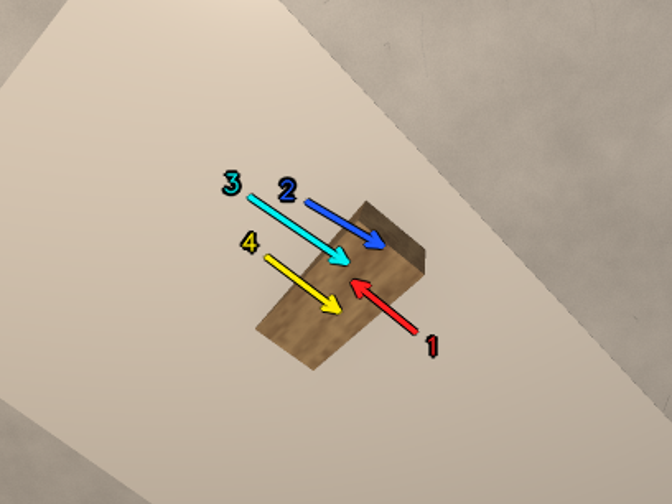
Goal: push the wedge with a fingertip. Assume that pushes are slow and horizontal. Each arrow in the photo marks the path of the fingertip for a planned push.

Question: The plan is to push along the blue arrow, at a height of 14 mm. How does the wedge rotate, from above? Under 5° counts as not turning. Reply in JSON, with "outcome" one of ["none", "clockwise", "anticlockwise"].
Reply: {"outcome": "clockwise"}
